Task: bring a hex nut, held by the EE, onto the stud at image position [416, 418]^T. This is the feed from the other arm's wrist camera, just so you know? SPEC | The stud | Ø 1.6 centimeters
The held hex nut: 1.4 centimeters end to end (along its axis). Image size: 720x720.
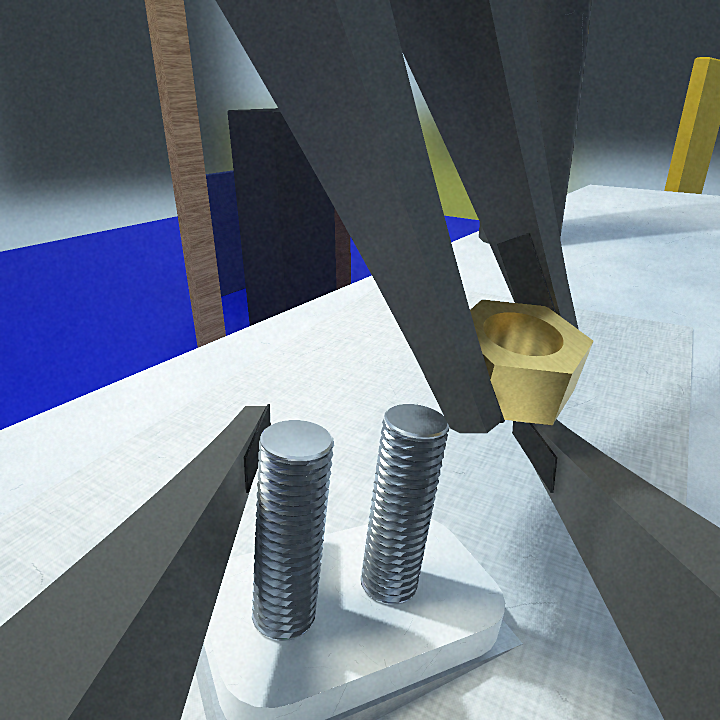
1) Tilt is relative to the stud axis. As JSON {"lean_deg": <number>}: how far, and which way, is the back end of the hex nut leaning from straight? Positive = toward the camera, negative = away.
{"lean_deg": 13}
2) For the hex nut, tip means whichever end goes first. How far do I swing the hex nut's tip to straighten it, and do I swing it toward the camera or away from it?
13°, toward the camera
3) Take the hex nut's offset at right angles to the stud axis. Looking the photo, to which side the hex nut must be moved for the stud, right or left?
Left
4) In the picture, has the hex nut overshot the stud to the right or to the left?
It has overshot to the right.
